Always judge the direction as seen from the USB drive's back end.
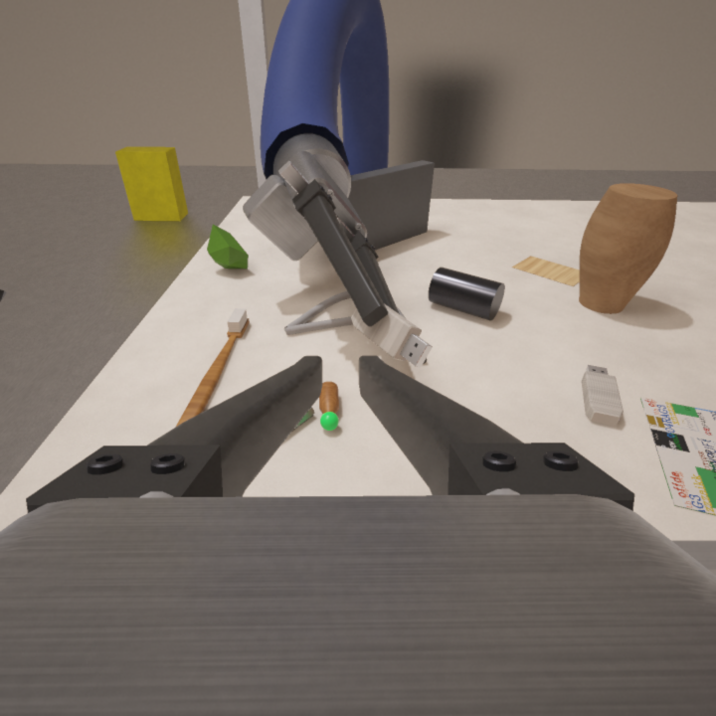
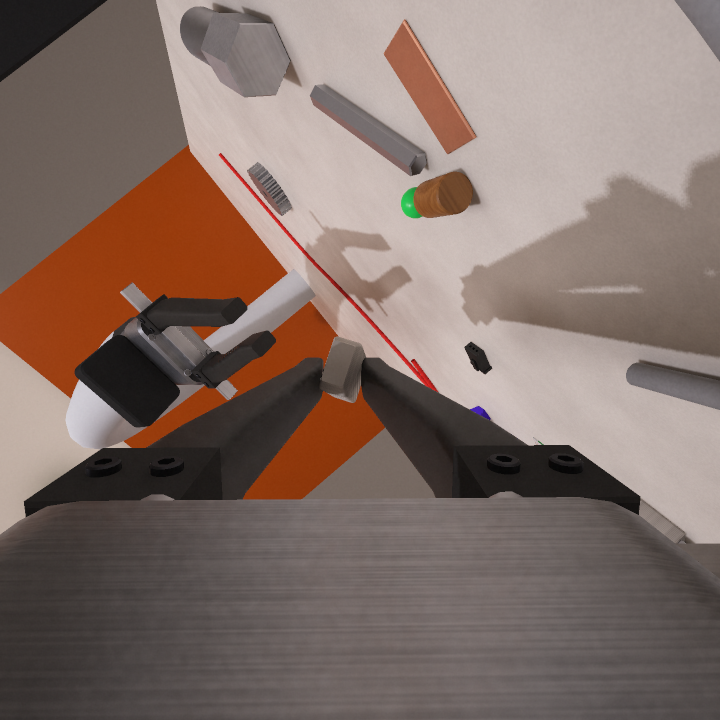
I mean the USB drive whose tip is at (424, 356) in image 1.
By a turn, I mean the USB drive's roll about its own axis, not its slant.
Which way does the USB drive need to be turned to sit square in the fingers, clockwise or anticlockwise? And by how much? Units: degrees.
18° anticlockwise
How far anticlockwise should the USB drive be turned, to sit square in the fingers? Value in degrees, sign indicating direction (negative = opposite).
18
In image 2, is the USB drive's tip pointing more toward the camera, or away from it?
Away
